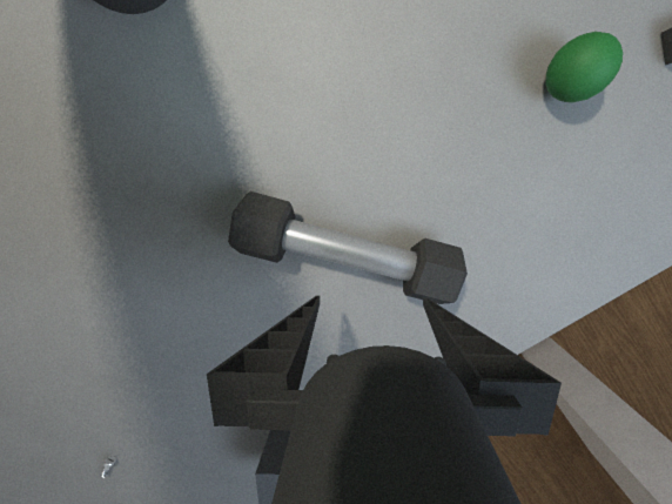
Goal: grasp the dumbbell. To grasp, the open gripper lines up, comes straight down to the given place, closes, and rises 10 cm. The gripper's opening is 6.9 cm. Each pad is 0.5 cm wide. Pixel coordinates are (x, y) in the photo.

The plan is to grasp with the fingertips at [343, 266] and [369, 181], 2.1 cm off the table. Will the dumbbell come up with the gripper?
Yes.
